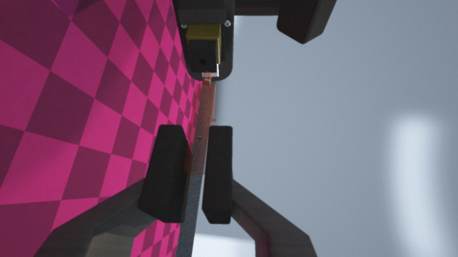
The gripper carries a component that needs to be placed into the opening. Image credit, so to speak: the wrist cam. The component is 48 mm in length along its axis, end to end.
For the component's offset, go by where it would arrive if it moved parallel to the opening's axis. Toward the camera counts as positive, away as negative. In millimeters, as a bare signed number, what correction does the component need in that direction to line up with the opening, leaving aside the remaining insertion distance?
-3.7

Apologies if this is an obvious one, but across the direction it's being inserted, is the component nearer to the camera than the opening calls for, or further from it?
nearer

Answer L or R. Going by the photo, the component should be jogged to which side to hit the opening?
L
